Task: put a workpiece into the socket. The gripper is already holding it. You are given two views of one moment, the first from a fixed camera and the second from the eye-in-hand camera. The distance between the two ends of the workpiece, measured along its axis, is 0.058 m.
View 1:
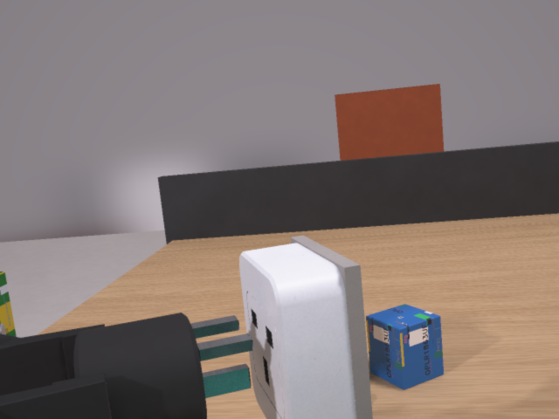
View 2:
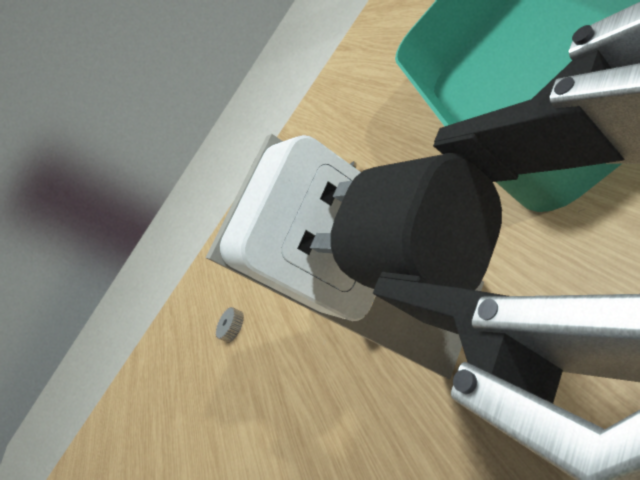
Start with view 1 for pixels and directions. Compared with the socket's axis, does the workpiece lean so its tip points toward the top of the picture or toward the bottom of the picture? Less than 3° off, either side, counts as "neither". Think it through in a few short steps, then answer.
Tip at (247, 356)
30 mm back along its center line: (164, 373)
If it were straight, that would be at (164, 373)
The difference has a component of 0.0 px toward the bottom of the picture
At about 2.92 px/mm, that's 0.0 / 2.92 = 0.0 mm
Its rear end leans asin(0.0 / 30) = 0° that way
Answer: neither
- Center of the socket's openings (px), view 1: (264, 351)
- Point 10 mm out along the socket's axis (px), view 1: (237, 357)
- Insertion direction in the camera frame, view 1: [0.96, -0.14, 0.26]
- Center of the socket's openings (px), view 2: (336, 228)
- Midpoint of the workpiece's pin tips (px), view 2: (346, 228)
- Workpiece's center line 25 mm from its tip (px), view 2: (386, 228)
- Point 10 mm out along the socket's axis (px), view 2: (350, 228)
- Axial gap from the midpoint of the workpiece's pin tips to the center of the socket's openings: 6.6 mm
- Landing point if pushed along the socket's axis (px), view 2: (336, 228)
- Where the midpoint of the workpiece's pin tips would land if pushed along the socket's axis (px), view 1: (264, 352)
